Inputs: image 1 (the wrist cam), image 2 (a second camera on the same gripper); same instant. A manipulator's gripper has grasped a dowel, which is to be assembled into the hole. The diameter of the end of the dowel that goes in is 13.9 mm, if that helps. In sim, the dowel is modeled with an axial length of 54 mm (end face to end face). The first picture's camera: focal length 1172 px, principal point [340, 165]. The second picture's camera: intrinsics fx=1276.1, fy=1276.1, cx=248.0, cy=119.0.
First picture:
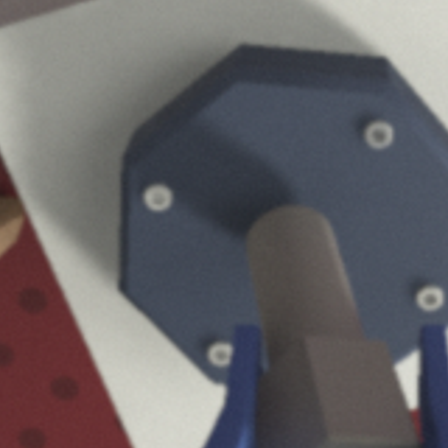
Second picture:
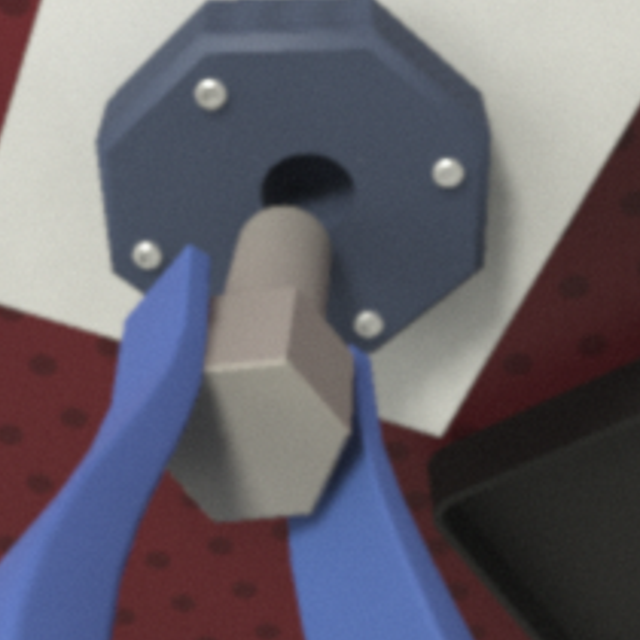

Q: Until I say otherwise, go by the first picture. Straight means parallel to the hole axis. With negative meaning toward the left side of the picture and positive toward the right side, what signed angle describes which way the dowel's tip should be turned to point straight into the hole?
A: +11°
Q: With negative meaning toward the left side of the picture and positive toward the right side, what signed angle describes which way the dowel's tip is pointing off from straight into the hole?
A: -11°
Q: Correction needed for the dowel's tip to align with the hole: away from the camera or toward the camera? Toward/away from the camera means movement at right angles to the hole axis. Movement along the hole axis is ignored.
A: away
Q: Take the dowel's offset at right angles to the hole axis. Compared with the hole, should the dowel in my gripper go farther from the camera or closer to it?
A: It should go farther from the camera.
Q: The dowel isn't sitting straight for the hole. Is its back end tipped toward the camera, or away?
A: Away
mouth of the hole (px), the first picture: [299, 268]
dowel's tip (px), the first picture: [289, 242]
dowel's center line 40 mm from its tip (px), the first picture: [334, 418]
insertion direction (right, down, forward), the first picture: [0.00, -0.39, 0.92]
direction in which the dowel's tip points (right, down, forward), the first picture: [-0.18, -0.52, 0.84]
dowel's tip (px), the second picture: [284, 250]
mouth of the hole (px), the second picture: [307, 193]
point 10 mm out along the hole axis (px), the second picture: [307, 232]
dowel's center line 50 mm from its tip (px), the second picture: [252, 425]
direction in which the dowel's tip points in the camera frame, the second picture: [0.10, -0.29, 0.95]
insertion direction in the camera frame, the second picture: [0.04, -0.50, 0.86]
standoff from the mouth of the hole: 5.2 mm
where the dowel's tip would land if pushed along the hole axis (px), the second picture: [284, 229]
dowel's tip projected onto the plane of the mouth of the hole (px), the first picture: [290, 227]
